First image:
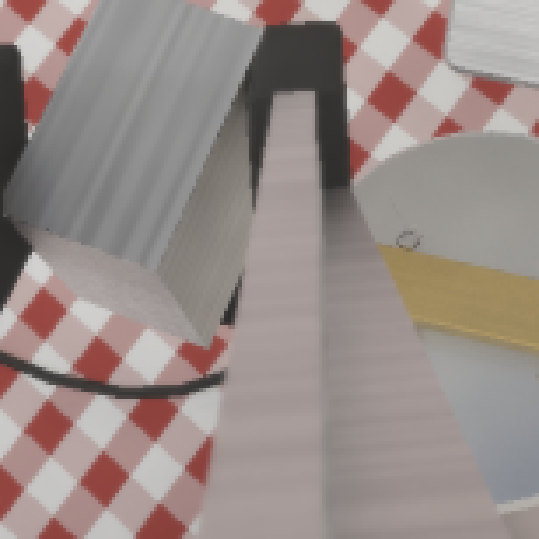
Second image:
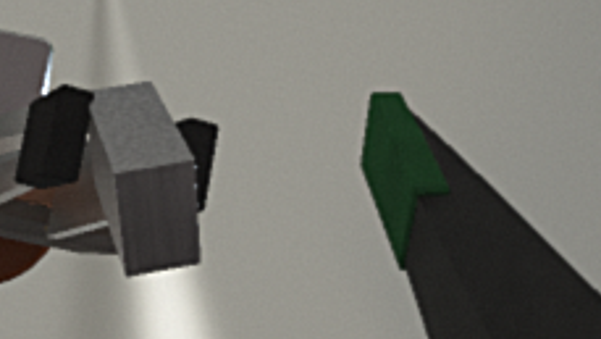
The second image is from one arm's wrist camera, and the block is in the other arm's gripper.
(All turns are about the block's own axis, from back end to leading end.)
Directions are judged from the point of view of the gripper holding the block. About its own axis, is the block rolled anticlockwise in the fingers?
no
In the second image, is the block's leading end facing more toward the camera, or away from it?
toward
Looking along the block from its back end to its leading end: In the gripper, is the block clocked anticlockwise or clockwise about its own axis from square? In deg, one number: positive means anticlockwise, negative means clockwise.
-25.3
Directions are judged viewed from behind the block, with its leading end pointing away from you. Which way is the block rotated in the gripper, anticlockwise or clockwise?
clockwise
